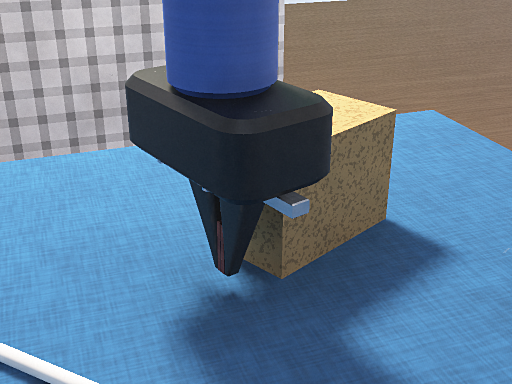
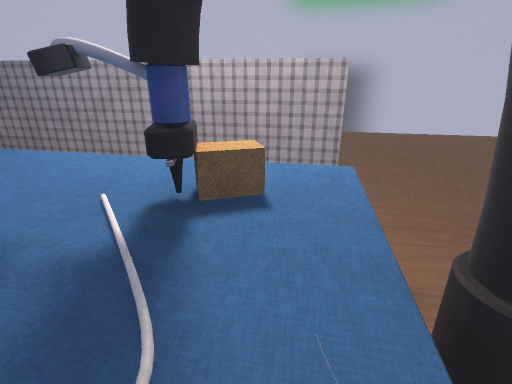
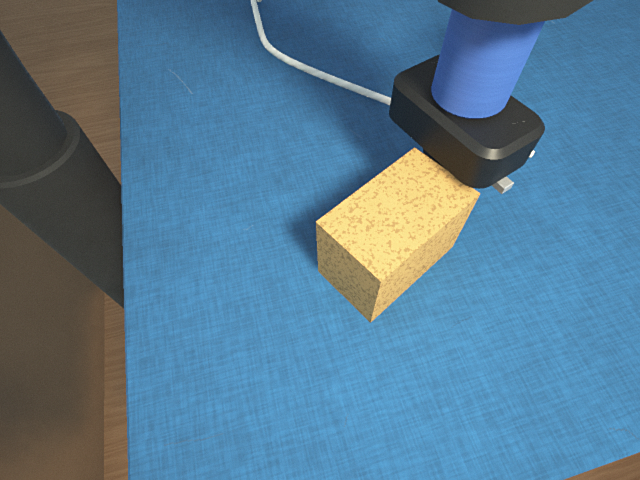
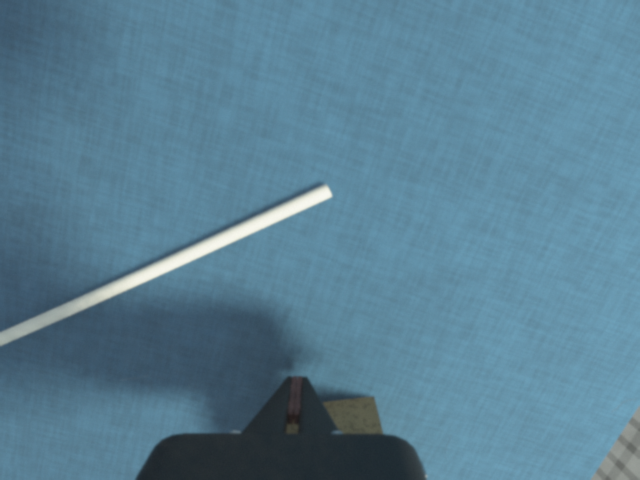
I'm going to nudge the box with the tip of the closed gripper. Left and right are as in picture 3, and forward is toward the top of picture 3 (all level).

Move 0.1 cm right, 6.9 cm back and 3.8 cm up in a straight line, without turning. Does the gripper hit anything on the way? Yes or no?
Yes
